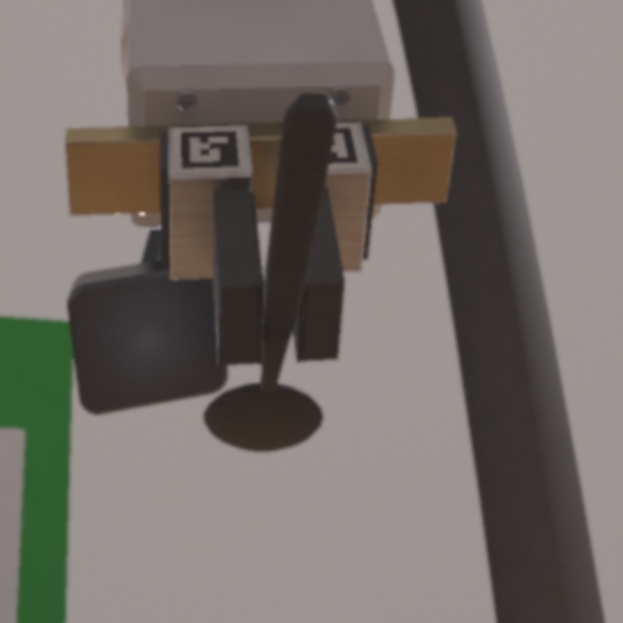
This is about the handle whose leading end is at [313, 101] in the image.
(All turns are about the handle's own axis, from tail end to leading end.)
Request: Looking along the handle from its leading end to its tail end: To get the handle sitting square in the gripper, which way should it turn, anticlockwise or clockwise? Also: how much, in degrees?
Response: 6 degrees anticlockwise
